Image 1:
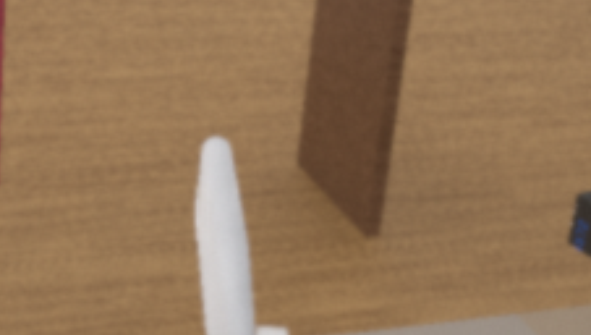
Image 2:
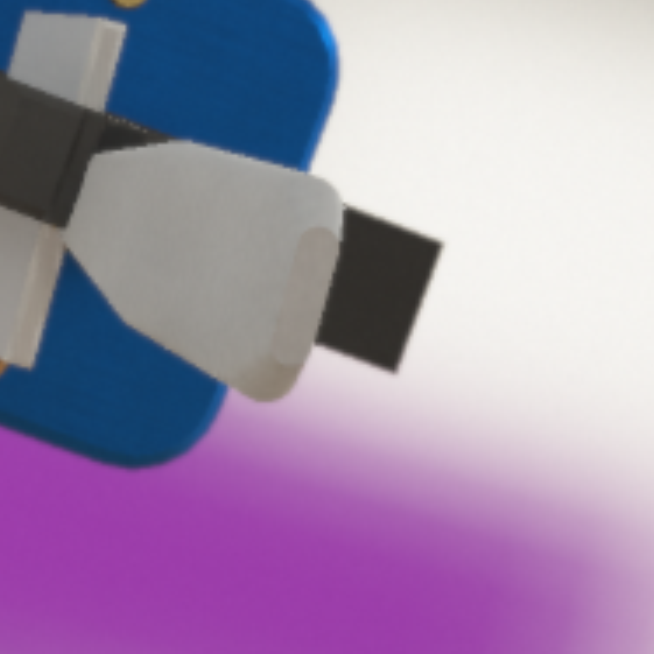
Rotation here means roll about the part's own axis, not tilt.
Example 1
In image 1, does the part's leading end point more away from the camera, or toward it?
away

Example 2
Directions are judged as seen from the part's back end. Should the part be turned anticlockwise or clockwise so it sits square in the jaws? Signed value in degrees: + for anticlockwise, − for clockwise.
5

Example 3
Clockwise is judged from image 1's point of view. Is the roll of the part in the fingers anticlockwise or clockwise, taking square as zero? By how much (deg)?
clockwise, 5 deg

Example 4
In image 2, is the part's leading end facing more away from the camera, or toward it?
toward

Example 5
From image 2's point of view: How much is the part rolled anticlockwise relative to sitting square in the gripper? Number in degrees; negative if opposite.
5

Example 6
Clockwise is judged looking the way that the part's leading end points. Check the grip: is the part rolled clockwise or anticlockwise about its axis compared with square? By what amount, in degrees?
clockwise, 5 deg
